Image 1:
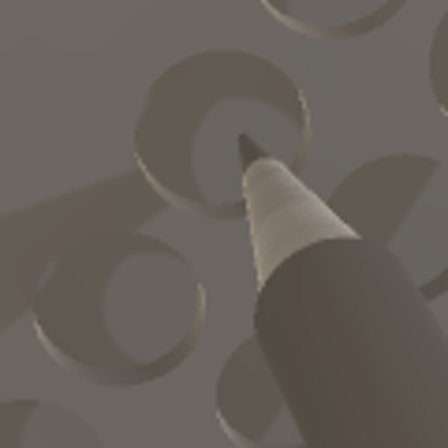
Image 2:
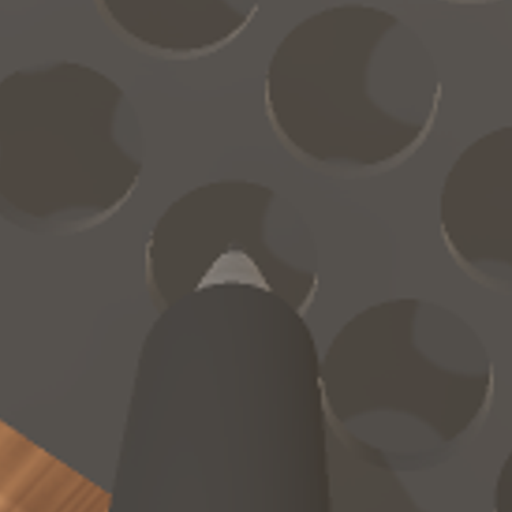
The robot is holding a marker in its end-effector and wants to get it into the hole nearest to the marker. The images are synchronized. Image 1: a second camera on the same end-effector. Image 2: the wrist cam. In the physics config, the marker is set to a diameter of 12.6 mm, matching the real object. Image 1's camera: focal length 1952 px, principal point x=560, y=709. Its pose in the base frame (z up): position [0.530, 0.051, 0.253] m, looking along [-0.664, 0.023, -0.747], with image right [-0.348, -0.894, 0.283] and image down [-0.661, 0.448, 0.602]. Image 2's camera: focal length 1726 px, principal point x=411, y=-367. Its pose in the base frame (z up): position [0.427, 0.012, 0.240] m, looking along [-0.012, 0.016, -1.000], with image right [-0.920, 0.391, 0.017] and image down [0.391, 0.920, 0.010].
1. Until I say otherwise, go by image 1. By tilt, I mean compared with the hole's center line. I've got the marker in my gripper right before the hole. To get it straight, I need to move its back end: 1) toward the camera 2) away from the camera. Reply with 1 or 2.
1

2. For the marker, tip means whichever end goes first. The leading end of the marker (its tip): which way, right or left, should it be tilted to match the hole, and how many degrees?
Right, 3°

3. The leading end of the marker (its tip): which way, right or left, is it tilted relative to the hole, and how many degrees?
Left, 3°

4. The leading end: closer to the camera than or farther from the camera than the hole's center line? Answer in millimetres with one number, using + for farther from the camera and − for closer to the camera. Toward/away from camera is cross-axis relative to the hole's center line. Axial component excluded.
0.8

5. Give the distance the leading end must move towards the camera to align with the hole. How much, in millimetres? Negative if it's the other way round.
0.8

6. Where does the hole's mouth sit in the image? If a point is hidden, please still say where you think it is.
x=224, y=136

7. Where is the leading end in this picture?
x=244, y=140

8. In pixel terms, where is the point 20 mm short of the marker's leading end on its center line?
x=303, y=251

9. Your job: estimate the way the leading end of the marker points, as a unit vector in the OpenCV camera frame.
[-0.34, -0.64, 0.69]

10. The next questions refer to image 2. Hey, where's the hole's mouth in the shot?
x=231, y=267

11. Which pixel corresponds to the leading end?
x=235, y=248

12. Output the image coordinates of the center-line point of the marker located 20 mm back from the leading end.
x=231, y=327

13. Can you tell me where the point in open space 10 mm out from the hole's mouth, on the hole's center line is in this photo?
x=221, y=313

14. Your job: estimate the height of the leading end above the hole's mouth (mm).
0.2

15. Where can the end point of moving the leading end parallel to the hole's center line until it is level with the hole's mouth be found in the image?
x=235, y=247

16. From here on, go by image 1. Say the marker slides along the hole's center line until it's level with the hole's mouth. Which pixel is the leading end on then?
x=244, y=139

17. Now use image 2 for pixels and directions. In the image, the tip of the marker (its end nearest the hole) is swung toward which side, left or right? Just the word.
left

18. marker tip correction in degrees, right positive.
3
